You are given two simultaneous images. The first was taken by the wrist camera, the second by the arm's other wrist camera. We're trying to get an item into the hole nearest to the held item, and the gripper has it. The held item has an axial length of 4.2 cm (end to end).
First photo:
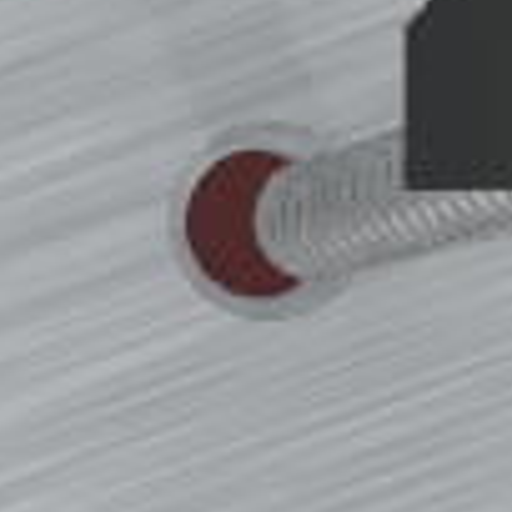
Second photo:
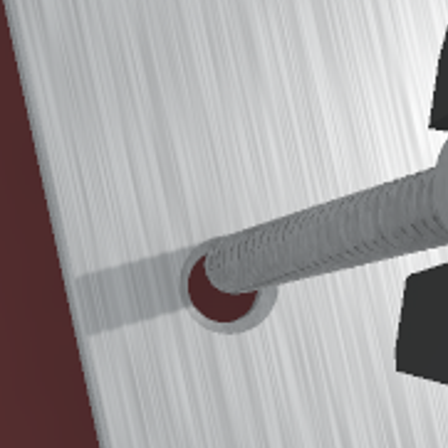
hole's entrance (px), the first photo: (269, 220)
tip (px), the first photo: (311, 221)
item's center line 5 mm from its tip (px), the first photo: (369, 204)
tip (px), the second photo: (233, 264)
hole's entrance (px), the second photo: (228, 284)
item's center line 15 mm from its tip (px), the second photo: (324, 238)
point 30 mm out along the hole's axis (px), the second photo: (440, 230)
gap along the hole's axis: 0 mm
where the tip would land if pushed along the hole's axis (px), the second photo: (232, 264)
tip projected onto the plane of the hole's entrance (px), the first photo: (310, 221)

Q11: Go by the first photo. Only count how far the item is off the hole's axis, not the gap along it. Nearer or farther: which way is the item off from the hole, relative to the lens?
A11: Farther

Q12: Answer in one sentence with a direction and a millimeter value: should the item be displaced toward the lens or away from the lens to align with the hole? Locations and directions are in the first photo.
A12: It should be displaced 2 mm toward the lens.

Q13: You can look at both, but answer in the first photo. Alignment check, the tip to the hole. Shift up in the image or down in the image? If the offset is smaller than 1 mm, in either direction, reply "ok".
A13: ok

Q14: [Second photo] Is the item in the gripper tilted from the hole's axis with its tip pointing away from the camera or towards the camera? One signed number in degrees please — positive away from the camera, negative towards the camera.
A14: 0
